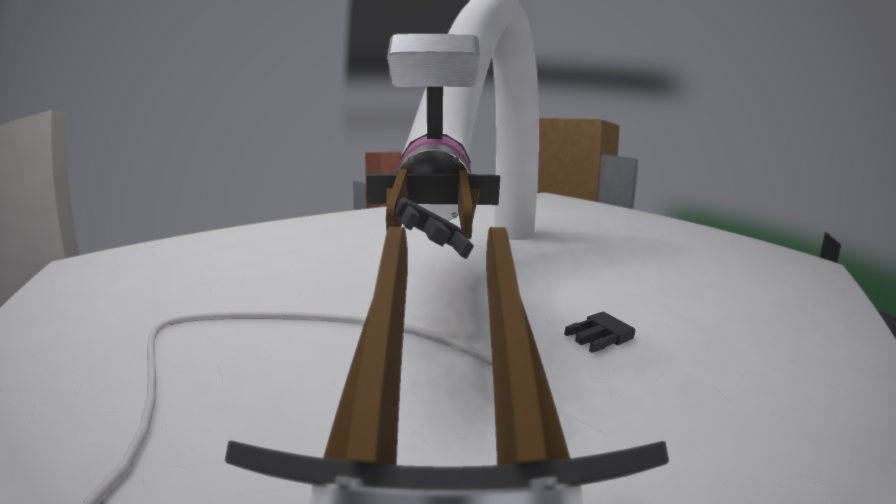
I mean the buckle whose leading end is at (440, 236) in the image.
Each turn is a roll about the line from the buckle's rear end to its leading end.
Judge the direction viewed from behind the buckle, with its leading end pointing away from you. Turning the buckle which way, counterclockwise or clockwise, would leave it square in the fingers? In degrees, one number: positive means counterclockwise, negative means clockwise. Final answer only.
-29
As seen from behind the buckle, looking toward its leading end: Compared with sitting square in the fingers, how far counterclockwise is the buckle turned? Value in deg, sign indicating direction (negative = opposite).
29
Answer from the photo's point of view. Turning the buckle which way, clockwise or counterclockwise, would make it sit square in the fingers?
Counterclockwise
